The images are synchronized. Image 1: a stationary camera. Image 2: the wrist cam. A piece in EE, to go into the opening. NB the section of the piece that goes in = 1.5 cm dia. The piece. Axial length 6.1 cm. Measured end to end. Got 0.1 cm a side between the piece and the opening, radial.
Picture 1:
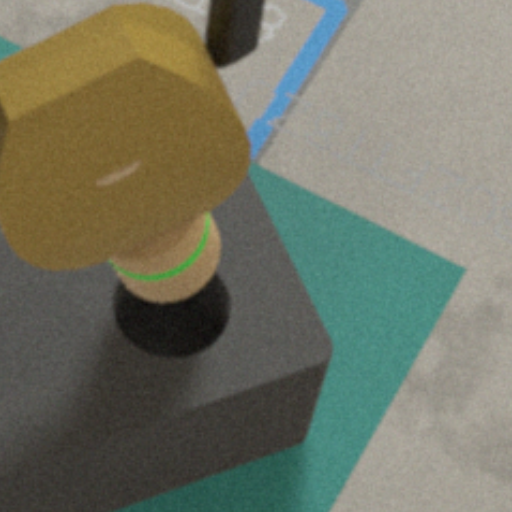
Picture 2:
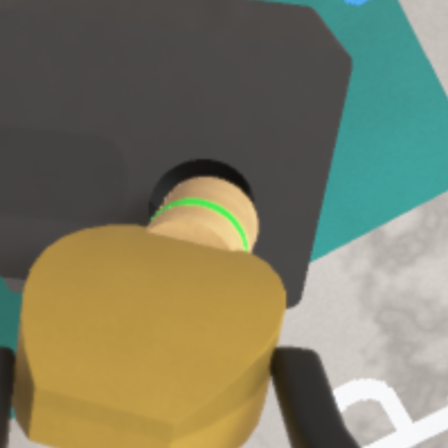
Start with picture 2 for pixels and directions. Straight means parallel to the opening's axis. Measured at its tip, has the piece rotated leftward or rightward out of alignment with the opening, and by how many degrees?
Rightward, 16.4°
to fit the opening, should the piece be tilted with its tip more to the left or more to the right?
left
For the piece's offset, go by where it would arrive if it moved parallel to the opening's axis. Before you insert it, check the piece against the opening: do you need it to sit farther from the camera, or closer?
Farther
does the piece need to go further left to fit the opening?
yes
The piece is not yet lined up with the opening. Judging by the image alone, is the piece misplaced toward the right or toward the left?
Toward the right
